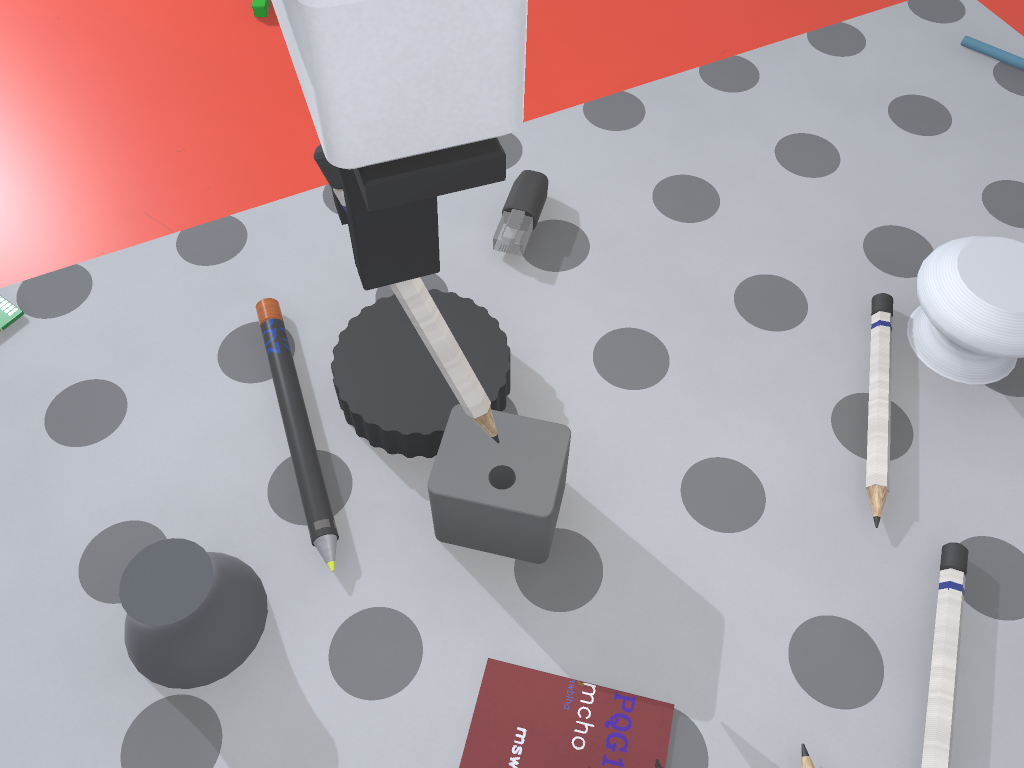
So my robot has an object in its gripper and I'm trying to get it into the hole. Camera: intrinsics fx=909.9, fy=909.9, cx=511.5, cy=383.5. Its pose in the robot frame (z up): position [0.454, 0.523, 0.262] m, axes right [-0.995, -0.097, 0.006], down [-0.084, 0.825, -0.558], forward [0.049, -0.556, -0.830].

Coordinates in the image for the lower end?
(498, 442)

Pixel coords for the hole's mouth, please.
(502, 477)

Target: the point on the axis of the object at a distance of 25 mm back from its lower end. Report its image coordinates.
(460, 377)

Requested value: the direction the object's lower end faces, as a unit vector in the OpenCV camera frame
[0.38, 0.71, 0.59]

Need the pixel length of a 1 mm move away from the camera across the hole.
3.1

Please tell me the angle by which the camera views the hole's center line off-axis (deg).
28

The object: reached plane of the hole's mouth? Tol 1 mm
no

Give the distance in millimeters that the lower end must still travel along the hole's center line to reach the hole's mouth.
12.0 mm

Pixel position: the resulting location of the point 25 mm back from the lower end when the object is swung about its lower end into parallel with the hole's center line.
(497, 392)

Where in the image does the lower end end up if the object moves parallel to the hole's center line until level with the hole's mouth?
(498, 463)

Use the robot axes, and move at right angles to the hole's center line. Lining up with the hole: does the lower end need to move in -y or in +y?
+y

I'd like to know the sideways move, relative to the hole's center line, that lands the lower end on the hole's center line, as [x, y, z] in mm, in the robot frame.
[-1.5, 4.3, 0.0]

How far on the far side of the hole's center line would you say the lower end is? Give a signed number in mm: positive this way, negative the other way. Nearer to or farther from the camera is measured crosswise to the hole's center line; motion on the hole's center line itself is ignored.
4.5

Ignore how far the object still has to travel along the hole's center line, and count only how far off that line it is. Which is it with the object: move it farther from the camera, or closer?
Move it closer to the camera, 4.5 mm.

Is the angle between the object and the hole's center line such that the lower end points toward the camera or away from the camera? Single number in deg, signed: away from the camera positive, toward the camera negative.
-17

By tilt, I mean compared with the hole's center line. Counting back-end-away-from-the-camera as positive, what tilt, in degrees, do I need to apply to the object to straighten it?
-17 degrees

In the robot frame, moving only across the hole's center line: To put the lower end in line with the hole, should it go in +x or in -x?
-x

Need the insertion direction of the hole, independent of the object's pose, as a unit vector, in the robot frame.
[0.00, 0.00, -1.00]

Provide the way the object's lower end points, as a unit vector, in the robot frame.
[-0.41, 0.22, -0.88]
